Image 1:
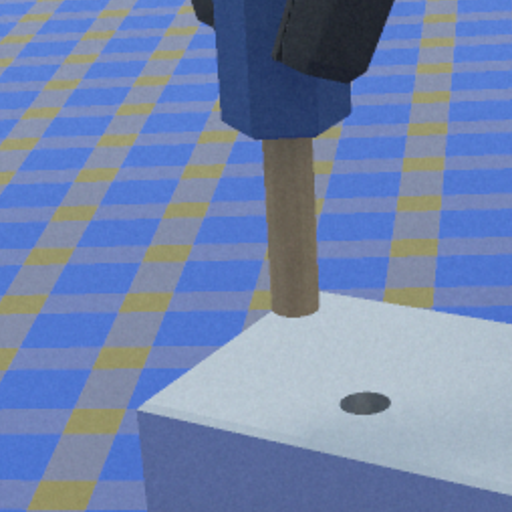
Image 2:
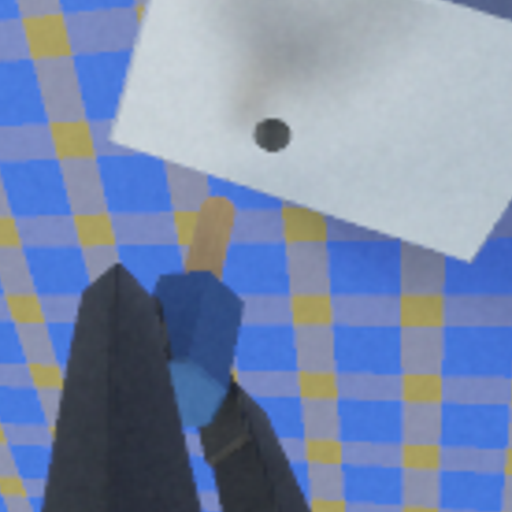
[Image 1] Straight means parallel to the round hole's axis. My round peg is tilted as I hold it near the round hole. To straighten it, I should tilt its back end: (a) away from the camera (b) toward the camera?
a

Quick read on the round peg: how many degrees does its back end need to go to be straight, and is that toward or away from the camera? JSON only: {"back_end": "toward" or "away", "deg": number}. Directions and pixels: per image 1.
{"back_end": "away", "deg": 2}

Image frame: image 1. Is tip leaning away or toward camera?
away

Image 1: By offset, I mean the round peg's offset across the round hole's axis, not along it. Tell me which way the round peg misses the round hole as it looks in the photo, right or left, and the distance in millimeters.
Left, 7.0 millimeters

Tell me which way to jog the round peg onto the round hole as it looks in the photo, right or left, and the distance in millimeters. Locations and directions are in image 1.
Right, 7.0 millimeters

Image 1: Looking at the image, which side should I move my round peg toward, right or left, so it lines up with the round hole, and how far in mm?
Right, 7.0 mm

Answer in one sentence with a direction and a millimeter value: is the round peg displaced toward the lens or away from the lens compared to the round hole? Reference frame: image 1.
It is displaced 3.4 mm toward the lens.

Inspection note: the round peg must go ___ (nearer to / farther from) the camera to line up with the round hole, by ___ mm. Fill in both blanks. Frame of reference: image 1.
Farther from, 3.4 mm
